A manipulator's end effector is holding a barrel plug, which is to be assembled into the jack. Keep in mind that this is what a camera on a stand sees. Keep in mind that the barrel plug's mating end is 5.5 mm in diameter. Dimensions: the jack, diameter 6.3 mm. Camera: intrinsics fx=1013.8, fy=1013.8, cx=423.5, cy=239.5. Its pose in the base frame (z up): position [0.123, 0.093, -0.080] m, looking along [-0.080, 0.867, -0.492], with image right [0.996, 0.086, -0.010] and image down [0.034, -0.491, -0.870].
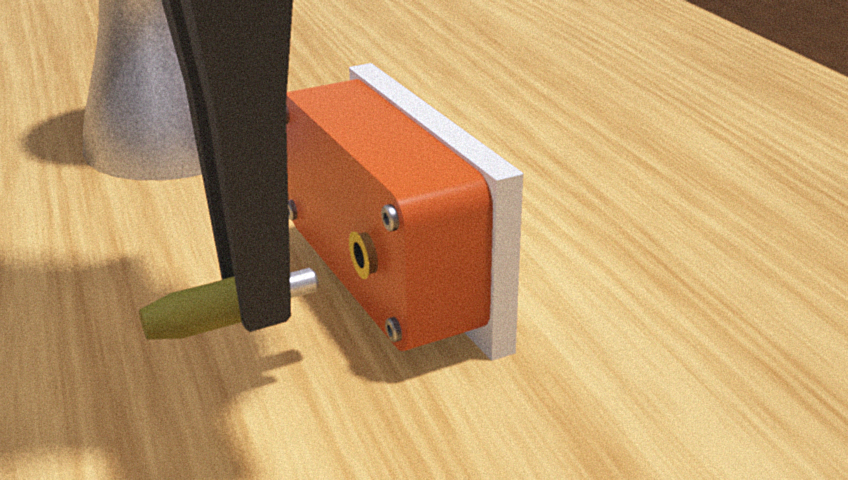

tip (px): [315, 279]
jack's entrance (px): [359, 255]
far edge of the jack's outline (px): [354, 256]
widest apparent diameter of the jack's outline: 28 px
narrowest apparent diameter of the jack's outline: 9 px
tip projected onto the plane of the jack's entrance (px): [359, 267]
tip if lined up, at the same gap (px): [314, 266]
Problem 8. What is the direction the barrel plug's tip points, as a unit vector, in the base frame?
[0.85, 0.53, 0.00]
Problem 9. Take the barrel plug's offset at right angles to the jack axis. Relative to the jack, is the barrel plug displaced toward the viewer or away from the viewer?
Away from the viewer
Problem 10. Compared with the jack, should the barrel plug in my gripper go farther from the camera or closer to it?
It should go closer to the camera.
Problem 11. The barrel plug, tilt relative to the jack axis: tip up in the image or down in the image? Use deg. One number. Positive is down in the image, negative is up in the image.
0
